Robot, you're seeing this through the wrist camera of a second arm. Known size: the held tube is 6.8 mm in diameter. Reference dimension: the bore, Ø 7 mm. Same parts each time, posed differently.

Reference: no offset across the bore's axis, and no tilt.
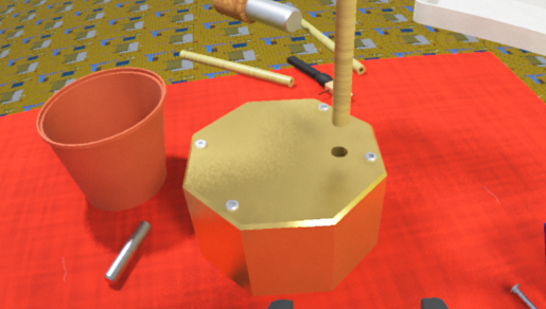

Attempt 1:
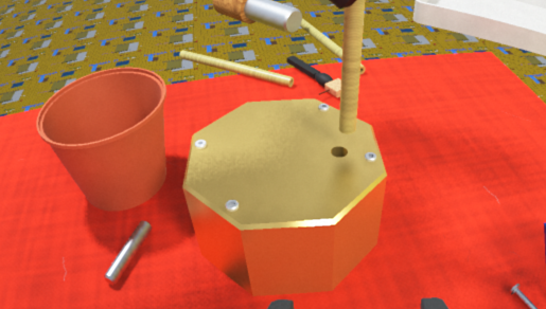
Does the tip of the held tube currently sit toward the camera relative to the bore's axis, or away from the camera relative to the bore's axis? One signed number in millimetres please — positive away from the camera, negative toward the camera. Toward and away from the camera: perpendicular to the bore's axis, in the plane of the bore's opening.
2.5

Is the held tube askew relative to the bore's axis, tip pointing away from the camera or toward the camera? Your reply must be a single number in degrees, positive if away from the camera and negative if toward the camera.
0

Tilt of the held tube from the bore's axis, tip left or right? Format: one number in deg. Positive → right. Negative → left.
0
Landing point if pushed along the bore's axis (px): (346, 148)

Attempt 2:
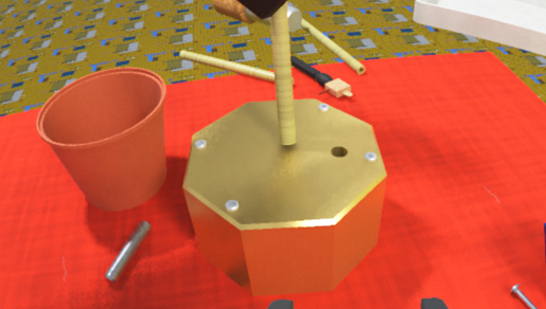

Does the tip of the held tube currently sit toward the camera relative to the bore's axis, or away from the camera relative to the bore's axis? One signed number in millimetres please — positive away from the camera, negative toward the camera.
5.1

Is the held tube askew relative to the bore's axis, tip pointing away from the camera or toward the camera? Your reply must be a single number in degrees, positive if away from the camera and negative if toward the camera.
-17

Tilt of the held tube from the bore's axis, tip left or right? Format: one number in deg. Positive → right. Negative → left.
3
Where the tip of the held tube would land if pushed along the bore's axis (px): (288, 144)

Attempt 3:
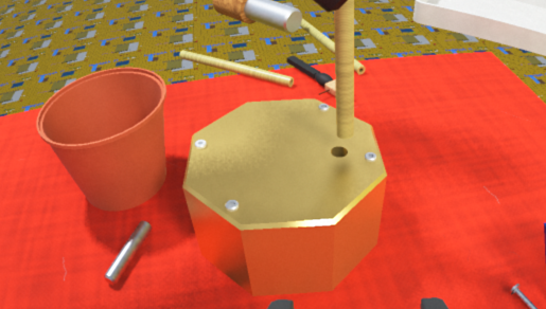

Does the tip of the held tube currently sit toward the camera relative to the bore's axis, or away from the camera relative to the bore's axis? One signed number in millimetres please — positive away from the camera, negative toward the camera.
0.7

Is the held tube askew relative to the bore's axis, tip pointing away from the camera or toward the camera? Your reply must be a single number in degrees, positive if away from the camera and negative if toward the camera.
-1

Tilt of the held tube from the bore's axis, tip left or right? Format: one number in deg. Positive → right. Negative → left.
3
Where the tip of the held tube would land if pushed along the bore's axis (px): (344, 151)
